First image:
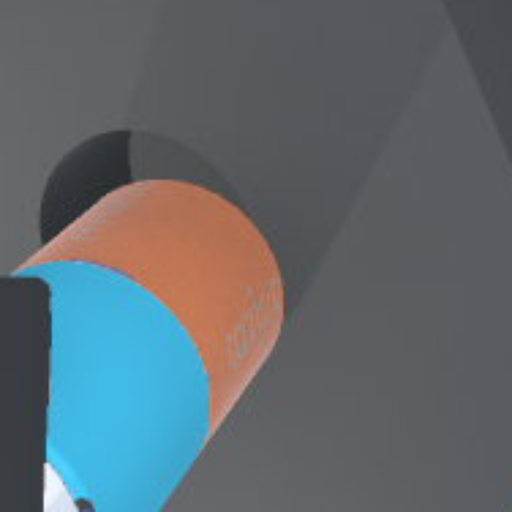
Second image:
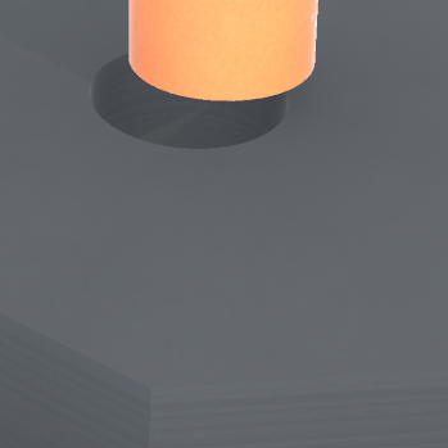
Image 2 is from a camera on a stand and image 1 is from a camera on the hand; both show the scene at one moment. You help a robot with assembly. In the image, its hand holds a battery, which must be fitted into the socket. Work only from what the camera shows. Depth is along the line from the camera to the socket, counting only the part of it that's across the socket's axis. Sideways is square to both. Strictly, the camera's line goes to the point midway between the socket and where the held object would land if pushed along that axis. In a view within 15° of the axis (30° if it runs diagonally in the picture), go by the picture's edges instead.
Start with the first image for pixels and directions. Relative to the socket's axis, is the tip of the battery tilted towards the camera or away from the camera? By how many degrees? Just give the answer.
Away, 5°
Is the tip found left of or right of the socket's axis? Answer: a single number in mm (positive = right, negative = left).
+5.6
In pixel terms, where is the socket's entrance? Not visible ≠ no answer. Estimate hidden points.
(145, 248)
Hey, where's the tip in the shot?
(173, 290)
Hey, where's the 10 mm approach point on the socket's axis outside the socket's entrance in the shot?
(106, 285)
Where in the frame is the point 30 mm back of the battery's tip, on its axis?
(60, 412)
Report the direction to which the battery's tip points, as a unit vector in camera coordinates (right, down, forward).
[0.41, -0.50, 0.76]
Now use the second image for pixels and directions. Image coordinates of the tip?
(221, 61)
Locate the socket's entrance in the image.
(189, 95)
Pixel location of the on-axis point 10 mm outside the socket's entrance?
(193, 31)
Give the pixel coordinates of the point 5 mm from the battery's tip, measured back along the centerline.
(222, 28)
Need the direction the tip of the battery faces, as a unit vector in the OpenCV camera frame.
[-0.04, 0.84, 0.53]
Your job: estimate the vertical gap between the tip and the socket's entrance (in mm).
3.5 mm
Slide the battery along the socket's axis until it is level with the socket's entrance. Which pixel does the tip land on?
(220, 83)
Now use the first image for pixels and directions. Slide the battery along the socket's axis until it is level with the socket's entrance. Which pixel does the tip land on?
(185, 277)
